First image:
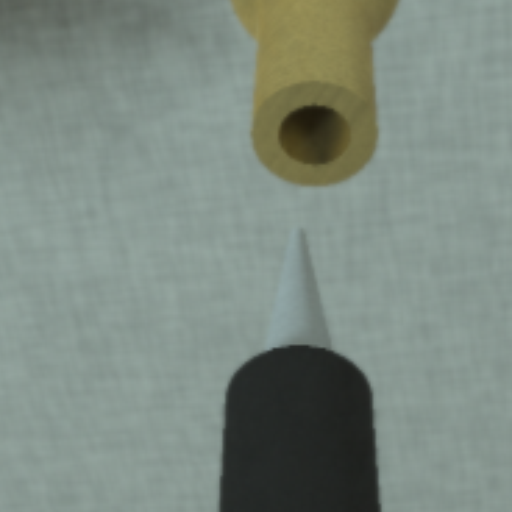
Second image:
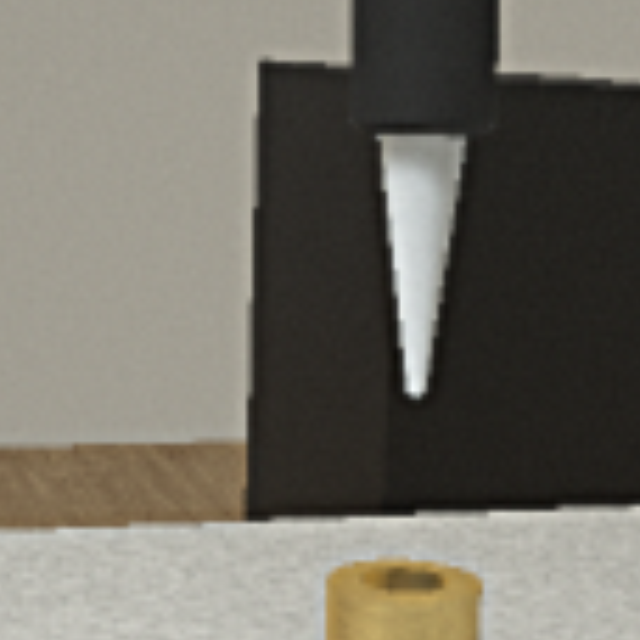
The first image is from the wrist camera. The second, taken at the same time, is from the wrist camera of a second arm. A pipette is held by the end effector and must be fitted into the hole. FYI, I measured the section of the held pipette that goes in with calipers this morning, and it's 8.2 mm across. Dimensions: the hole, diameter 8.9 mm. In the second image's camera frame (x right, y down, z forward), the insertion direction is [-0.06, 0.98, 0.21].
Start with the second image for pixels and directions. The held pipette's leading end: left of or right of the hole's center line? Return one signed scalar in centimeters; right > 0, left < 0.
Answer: 0.02

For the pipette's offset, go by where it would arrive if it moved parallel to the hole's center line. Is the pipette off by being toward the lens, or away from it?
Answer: Toward the lens, 1.8 mm.

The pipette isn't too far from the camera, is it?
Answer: No, it isn't.

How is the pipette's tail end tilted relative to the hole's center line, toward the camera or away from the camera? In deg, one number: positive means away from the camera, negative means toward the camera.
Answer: 1
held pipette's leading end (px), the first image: [297, 233]
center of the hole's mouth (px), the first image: [314, 135]
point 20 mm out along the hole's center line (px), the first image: [314, 237]
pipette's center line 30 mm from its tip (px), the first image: [299, 432]
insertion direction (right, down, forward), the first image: [0.01, -0.54, 0.84]
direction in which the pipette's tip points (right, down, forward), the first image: [-0.01, -0.52, 0.85]
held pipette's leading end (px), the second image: [416, 393]
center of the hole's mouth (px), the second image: [404, 580]
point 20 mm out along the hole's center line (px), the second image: [414, 384]
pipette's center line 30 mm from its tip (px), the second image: [424, 79]
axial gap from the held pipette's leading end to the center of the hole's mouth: 1.95 cm
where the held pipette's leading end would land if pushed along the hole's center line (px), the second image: [406, 585]
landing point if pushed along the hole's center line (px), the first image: [299, 134]

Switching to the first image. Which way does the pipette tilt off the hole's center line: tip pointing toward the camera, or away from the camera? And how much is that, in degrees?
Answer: away, 1°
